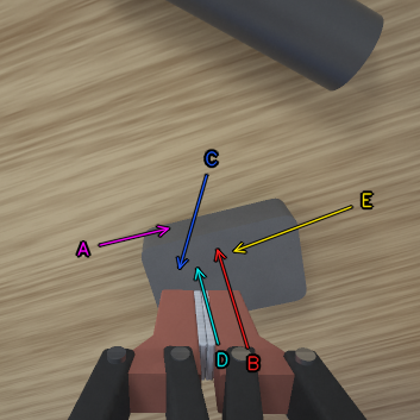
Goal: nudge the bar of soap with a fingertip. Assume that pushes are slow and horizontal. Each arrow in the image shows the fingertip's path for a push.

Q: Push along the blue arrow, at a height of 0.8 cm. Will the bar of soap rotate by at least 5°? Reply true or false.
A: true

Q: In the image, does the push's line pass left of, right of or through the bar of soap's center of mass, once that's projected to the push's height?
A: Left of it

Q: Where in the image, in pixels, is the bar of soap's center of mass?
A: (222, 263)

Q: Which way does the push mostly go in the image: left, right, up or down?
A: down
